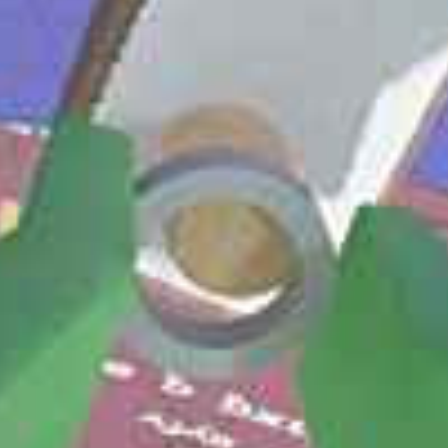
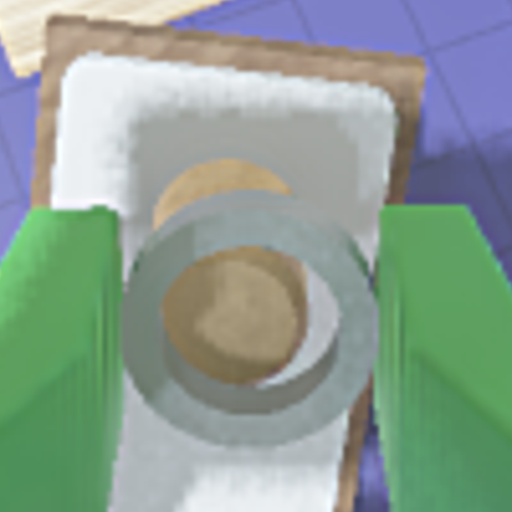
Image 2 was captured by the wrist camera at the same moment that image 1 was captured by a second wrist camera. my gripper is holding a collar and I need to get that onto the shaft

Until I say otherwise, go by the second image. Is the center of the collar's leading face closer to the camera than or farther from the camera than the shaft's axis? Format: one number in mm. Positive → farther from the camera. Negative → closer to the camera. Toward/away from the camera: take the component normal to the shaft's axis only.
-2.7

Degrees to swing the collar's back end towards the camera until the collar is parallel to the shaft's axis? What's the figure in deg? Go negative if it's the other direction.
-3.2

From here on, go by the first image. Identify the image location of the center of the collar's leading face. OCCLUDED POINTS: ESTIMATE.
(214, 252)

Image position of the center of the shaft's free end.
(243, 234)

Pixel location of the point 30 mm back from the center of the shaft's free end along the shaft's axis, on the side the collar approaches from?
(279, 358)

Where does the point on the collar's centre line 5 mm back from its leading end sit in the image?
(218, 272)

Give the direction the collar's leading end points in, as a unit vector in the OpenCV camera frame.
[-0.04, -0.35, 0.94]

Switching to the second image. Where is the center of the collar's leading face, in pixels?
(250, 306)

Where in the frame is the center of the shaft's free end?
(224, 324)

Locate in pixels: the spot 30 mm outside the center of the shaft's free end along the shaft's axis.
(219, 500)

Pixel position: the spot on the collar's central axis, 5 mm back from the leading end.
(249, 328)

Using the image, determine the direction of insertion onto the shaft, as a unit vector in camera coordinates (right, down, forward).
[-0.03, -0.31, 0.95]

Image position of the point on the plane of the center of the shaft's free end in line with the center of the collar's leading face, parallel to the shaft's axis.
(250, 301)

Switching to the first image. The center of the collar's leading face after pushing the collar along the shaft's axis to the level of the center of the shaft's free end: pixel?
(213, 248)

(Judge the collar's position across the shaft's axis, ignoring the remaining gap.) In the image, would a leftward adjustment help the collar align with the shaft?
No
